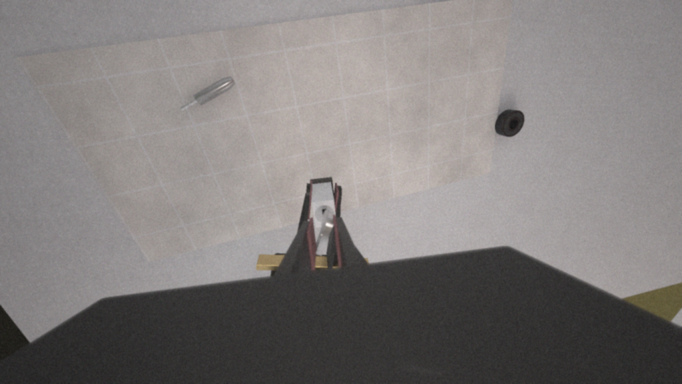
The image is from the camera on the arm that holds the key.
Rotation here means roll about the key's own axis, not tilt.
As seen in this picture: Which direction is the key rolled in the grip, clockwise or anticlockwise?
Clockwise

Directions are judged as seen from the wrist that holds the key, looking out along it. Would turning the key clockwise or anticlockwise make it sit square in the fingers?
Anticlockwise

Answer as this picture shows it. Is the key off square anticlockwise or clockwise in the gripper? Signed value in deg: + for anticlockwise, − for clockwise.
-26

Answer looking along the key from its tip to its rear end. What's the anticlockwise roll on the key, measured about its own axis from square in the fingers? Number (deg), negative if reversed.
26
